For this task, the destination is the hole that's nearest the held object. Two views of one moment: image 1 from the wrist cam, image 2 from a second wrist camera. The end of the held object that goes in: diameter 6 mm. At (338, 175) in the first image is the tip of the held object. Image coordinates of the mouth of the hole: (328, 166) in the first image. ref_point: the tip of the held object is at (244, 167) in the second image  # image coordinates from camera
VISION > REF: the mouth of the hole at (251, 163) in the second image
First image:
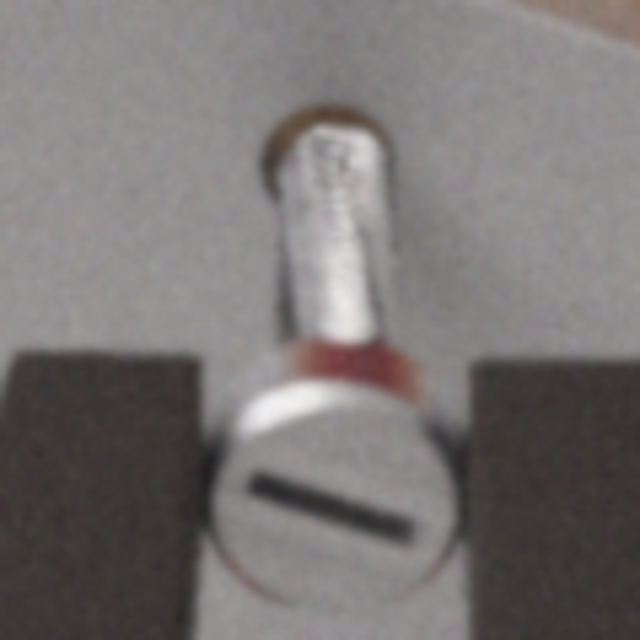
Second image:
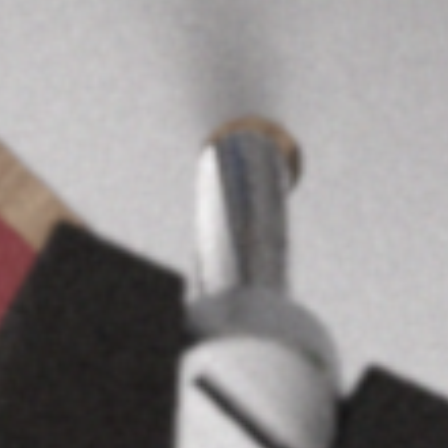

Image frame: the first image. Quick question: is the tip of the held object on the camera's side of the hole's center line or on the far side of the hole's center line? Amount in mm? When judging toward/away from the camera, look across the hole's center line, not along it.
0.0 mm
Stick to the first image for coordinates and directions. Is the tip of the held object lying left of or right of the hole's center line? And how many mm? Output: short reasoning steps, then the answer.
Leading end at (338, 175), hole at (328, 166)
Gap along the axis ≈ 1.1 mm
Pushed straight in, it lands at (338, 166)
Its miss has a component of 10.0 px right
Scale that way ≈ 19.36 px/mm
Offset = 10.0 / 19.36 = 0.5 mm
=> right, 0.5 mm
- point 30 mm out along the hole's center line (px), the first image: (323, 477)
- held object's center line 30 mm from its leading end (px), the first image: (334, 491)
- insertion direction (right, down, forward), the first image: [0.00, -0.38, 0.92]
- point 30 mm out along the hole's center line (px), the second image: (251, 398)
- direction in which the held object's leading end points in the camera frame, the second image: [0.00, -0.38, 0.92]
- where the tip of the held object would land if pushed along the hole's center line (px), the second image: (244, 160)
